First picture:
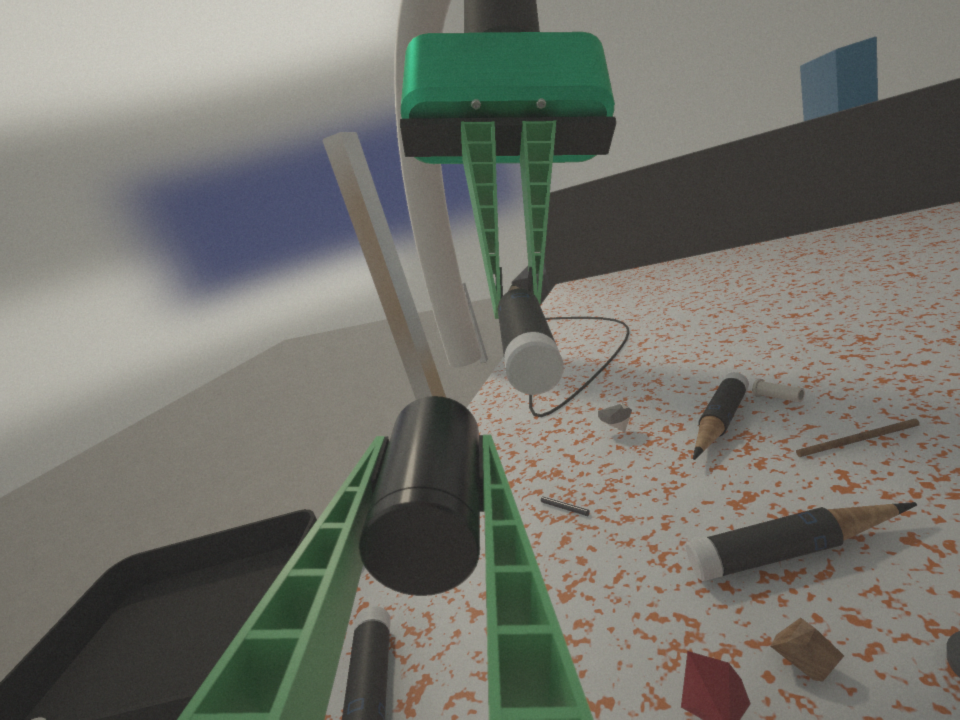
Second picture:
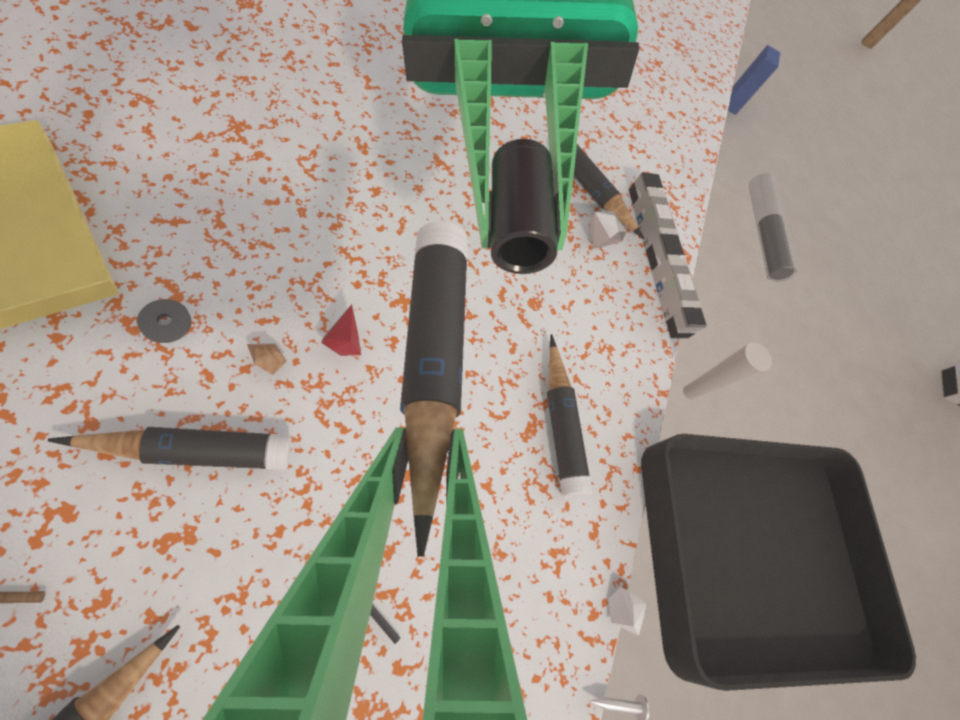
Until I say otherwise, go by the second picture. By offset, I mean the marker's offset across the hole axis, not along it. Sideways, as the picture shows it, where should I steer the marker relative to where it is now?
Further right

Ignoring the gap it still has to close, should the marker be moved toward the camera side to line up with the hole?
No

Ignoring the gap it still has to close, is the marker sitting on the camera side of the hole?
Yes

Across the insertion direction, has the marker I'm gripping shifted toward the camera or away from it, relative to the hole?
It has shifted toward the camera.
